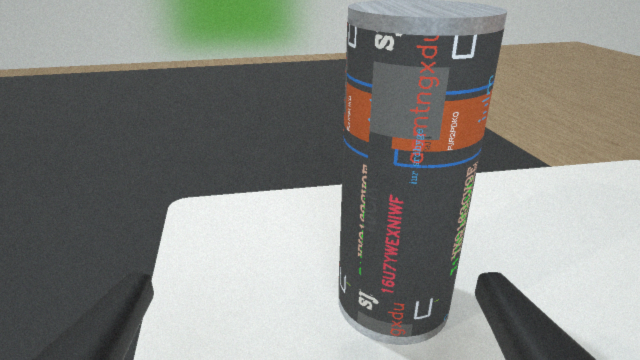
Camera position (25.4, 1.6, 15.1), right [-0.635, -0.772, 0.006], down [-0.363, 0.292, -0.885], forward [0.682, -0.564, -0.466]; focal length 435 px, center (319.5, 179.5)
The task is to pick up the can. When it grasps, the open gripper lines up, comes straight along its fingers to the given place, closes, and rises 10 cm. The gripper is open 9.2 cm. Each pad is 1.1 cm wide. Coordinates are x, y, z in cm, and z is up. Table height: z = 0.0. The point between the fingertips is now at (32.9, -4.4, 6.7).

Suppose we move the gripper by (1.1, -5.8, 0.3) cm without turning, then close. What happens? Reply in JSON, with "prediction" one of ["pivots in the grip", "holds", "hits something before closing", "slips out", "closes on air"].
{"prediction": "slips out"}

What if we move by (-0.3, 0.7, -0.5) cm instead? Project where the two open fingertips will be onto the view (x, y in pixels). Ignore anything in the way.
(133, 317) and (467, 316)

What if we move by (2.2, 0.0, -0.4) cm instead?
(129, 259) and (413, 258)

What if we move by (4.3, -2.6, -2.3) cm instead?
(187, 246) and (411, 245)

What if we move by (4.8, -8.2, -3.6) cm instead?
(290, 220) and (473, 220)

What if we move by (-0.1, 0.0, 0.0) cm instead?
(153, 286) and (478, 285)
